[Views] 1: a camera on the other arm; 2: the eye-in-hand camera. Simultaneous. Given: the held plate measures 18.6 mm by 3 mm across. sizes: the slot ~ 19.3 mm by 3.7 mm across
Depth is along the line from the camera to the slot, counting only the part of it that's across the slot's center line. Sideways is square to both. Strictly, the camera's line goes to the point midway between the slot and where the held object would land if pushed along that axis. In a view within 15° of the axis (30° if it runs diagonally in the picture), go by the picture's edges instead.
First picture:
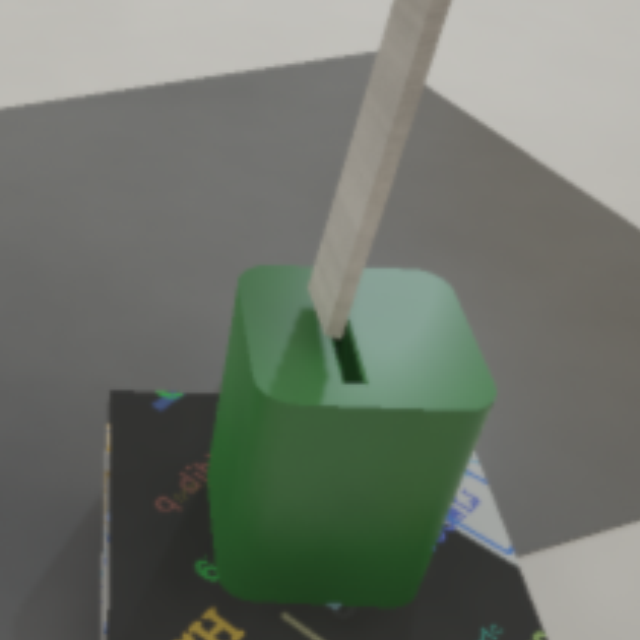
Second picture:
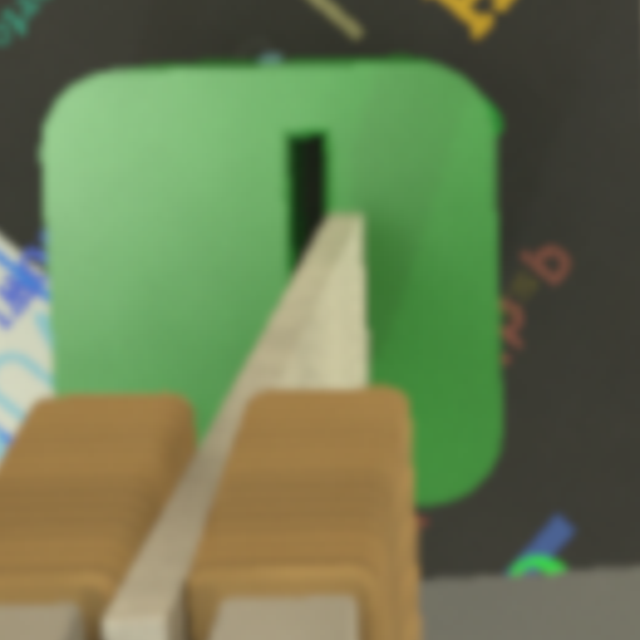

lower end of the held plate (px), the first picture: (323, 312)
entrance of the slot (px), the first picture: (345, 349)
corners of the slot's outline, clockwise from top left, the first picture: (327, 318), (346, 319), (365, 382), (345, 382)
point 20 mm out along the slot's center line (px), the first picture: (368, 261)
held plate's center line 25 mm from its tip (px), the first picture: (361, 192)
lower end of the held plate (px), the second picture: (349, 307)
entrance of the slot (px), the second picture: (309, 231)
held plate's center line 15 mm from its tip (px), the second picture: (331, 349)
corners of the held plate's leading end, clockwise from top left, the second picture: (329, 214), (361, 213), (368, 398), (337, 398)
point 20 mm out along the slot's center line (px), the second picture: (303, 253)
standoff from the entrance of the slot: 3.2 mm
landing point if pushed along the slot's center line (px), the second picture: (349, 302)
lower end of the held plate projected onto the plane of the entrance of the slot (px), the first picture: (320, 325)

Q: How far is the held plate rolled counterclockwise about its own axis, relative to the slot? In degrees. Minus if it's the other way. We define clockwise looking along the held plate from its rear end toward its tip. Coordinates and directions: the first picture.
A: 0.0

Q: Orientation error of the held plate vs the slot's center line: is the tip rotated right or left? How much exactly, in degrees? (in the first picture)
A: 3.5 degrees left

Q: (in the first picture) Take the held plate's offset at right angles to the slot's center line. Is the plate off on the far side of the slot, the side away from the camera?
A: Yes

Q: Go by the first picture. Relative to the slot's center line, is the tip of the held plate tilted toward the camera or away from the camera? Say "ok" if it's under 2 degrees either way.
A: toward

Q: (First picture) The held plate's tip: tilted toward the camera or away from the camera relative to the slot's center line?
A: toward

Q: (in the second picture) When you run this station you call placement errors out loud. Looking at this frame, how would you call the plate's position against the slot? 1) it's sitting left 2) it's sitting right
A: 2

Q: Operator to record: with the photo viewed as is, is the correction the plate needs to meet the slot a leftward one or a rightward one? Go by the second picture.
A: Leftward
